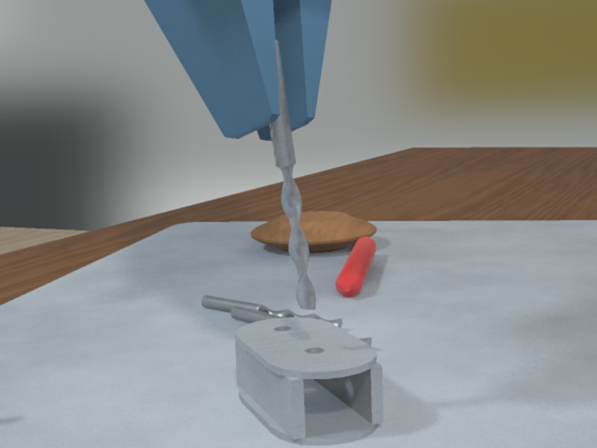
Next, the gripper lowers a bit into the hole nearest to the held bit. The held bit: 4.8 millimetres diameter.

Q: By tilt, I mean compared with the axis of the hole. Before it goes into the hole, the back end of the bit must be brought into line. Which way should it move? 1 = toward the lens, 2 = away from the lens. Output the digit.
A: 2
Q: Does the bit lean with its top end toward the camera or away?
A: toward
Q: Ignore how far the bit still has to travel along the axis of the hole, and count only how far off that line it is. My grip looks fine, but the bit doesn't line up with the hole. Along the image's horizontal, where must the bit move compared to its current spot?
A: To the right of it.
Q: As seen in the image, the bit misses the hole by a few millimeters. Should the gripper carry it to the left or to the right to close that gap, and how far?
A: To the right, 1.3 mm
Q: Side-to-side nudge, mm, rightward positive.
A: 1.3 mm
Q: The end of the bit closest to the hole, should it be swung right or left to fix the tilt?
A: It should be swung left.
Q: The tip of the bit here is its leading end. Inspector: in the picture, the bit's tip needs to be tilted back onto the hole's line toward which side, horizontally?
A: Left
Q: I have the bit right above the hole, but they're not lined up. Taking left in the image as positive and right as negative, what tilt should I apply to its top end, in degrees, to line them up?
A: -6°
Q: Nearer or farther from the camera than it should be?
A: nearer
